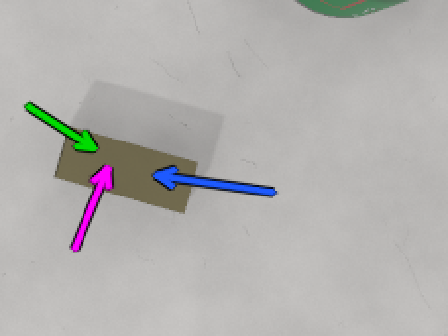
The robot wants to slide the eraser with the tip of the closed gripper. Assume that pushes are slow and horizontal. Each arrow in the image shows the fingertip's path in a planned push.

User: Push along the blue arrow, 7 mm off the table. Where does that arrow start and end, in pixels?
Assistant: From [272, 192] to [157, 175]

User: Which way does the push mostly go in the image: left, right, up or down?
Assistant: left

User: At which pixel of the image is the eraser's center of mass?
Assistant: [125, 169]

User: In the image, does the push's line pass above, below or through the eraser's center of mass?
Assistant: Through it

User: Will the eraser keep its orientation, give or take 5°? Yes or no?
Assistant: Yes
